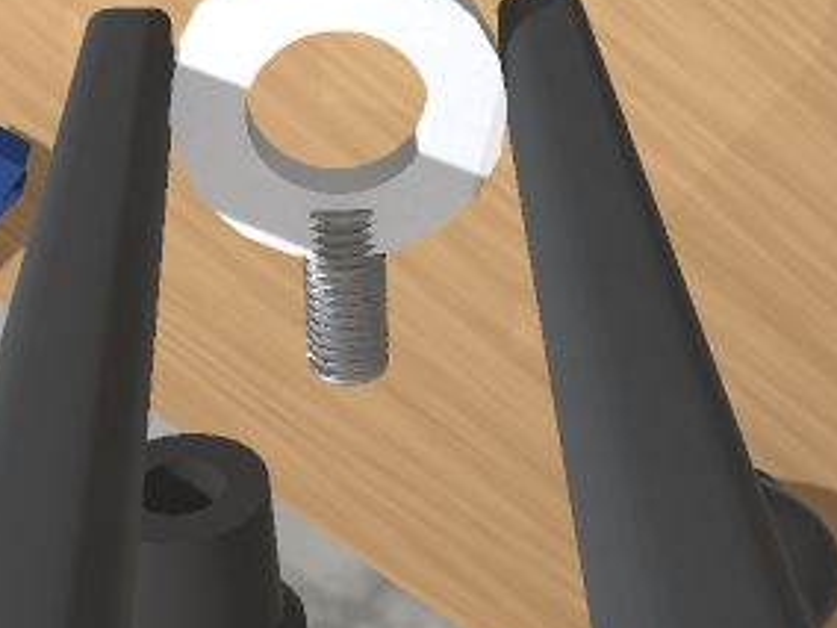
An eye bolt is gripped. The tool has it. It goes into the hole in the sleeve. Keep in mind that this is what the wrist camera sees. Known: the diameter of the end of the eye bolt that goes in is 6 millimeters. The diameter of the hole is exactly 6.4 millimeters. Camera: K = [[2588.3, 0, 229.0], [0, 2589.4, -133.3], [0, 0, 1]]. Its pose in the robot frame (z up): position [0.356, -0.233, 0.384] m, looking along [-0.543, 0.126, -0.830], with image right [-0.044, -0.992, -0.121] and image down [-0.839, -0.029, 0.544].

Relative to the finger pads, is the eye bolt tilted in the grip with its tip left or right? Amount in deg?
0 deg

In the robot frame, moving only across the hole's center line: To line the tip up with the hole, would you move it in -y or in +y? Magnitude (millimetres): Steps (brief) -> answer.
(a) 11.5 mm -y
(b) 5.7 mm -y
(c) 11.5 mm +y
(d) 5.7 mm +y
Move right ≈ -13.0 mm, along [0.04, -0.98, -0.19]
Move away from the camera ≈ -6.8 mm, along [-0.18, 0.18, -0.97]
y: -13.0 × -0.98 + -6.8 × 0.18 = 11.5 mm
Answer: c

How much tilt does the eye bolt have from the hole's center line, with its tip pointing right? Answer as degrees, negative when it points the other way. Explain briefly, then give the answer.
Tip at (348, 364)
20 mm back along its center line: (338, 120)
If it were straight, that would be at (325, 120)
The difference has a component of 12.9 px right
At about 14.44 px/mm, that's 12.9 / 14.44 = 0.9 mm
Its back end leans asin(0.9 / 20) = 3° that way, so its tip points left
Answer: -3

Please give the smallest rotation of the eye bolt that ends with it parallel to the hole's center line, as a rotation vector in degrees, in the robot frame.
[0, 0, 3]

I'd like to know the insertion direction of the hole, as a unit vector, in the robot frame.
[-0.98, -0.08, 0.17]

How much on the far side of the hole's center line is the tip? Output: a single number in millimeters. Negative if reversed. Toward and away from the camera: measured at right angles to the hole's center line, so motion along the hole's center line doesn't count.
6.8

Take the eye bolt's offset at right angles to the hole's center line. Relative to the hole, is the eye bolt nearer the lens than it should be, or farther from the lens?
Farther

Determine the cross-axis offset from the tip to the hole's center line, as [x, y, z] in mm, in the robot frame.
[0.7, 11.5, 9.0]

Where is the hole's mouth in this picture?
(179, 487)

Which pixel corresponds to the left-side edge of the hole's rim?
(134, 492)

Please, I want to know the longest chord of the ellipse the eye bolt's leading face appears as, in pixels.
79 px

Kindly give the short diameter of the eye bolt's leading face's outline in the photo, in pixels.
46 px

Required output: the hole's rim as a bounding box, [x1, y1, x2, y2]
[134, 459, 224, 515]

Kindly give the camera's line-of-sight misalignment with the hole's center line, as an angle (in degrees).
54 deg

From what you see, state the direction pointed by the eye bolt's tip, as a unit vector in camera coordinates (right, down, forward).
[0.05, 0.92, 0.39]

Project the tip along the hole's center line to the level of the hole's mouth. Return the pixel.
(353, 410)

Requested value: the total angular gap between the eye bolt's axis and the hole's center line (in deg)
3 deg
